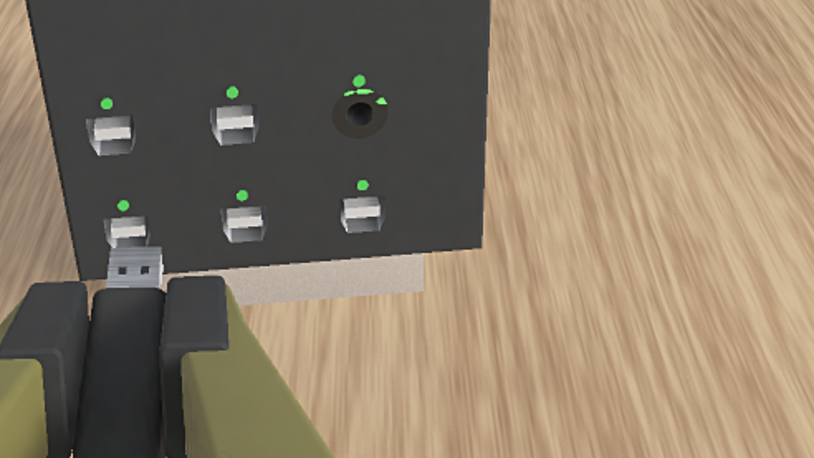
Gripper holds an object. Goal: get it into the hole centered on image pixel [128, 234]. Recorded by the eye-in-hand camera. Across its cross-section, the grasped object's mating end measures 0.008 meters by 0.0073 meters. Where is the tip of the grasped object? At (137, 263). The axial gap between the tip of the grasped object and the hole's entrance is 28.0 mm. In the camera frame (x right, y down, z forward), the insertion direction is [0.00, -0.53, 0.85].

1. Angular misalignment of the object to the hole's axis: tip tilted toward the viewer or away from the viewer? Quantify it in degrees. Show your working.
Tip at (137, 263)
30 mm back along its center line: (124, 405)
If it were straight, that would be at (127, 390)
The difference has a component of 16.1 px away from the viewer
At about 5.39 px/mm, that's 16.1 / 5.39 = 3.0 mm
Its tail end leans asin(3.0 / 30) = 6° that way, so its tip points toward the viewer
=> 6° toward

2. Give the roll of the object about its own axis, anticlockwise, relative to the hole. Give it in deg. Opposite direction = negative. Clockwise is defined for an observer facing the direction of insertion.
-3

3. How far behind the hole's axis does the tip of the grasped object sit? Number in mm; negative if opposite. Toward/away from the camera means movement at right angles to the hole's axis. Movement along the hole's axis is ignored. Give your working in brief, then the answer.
Tip at (137, 263), hole at (128, 234)
Gap along the axis ≈ 28.0 mm
Pushed straight in, it lands at (144, 173)
Its miss has a component of 62.2 px toward the viewer
Scale that way ≈ 4.55 px/mm
Offset = 62.2 / 4.55 = 13.7 mm
=> -13.7

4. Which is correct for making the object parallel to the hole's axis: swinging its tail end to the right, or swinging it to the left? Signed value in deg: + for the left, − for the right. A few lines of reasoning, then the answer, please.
Tip at (137, 263)
30 mm back along its center line: (124, 405)
If it were straight, that would be at (127, 390)
The difference has a component of 1.6 px to the left
At about 7.19 px/mm, that's 1.6 / 7.19 = 0.2 mm
Its tail end leans asin(0.2 / 30) = 0° that way
=> 0

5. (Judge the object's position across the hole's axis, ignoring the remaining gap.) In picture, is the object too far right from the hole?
Yes

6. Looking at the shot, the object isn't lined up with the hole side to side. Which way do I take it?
Left
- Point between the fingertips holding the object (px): (129, 328)
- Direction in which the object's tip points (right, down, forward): [0.02, -0.61, 0.79]
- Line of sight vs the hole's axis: 34°
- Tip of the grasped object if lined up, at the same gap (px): (119, 328)
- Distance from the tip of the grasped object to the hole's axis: 13.8 mm
